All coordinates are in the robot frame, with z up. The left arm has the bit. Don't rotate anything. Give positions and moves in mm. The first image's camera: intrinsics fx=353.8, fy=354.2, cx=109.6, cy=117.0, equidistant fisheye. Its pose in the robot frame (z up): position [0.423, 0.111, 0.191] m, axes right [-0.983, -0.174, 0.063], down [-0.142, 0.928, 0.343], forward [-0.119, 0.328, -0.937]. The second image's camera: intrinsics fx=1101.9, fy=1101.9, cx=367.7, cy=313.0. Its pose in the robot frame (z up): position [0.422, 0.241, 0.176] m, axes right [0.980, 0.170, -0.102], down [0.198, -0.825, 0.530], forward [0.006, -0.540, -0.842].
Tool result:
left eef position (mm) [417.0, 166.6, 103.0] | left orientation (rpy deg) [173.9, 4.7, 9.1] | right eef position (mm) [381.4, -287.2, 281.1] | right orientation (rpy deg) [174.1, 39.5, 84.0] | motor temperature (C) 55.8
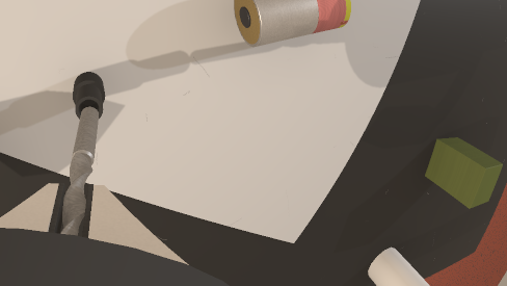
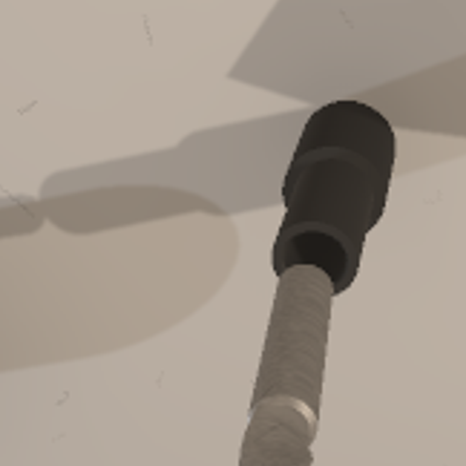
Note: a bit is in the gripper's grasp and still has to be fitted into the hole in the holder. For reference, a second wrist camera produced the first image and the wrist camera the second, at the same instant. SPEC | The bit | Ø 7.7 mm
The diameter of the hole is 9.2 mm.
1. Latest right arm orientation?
[174.1, 39.5, 84.0]
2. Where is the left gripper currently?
[417.0, 166.6, 103.0]
